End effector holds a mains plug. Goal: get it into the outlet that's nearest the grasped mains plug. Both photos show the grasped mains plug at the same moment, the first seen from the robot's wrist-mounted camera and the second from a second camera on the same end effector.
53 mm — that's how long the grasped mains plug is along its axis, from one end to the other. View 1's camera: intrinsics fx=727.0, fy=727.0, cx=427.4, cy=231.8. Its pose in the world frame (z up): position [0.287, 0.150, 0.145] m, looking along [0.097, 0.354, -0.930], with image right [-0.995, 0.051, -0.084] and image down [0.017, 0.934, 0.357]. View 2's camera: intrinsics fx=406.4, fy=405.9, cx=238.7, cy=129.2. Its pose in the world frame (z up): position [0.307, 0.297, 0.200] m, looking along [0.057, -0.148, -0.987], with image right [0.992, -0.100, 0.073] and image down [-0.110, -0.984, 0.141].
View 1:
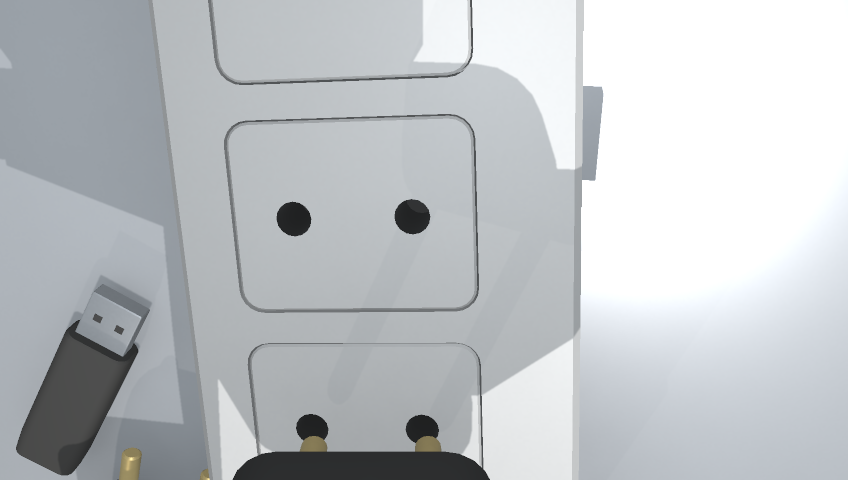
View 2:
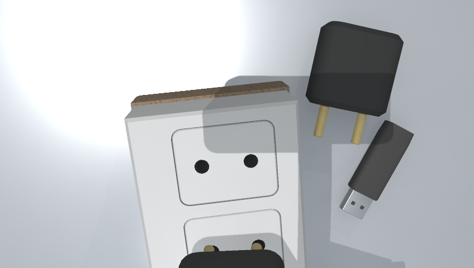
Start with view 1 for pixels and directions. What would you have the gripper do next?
Swing the mains plug's rear end 5° to the left, pivoting on its tip. Twist it 2° anticlockwise, as seen from its rear end. Move the mains plug 2 mm to the left and 1 mm toward the viewer. Then push it straight in.
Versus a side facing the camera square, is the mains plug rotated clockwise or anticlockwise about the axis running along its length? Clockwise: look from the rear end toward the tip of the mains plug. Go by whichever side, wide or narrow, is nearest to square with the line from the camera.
Anticlockwise
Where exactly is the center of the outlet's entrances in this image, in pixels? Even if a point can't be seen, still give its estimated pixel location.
(366, 429)
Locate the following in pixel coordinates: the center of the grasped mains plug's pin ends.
(371, 446)
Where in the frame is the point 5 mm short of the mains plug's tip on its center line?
(369, 462)
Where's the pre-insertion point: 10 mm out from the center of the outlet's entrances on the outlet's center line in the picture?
(355, 461)
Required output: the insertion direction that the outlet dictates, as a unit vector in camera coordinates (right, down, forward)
[0.09, -0.25, 0.97]
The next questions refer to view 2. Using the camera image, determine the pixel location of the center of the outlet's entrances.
(235, 248)
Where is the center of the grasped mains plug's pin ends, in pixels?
(232, 248)
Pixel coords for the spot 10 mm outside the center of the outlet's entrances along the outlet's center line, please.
(237, 262)
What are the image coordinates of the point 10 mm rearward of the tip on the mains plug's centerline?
(232, 262)
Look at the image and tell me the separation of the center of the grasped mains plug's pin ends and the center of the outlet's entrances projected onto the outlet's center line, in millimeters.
2 mm
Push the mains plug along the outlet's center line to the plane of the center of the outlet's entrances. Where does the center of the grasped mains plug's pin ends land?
(232, 245)
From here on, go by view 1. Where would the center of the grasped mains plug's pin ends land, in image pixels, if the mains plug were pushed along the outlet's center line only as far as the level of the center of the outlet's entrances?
(373, 438)
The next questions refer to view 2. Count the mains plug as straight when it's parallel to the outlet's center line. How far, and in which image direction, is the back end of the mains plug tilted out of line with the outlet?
5° to the left
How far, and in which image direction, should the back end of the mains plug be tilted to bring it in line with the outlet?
5° to the right
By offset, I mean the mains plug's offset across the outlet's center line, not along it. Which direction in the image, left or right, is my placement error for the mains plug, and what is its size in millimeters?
Left, 1 mm
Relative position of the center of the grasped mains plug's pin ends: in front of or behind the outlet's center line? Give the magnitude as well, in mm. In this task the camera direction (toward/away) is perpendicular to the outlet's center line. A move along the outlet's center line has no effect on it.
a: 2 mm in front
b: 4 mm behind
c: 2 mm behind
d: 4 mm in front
a
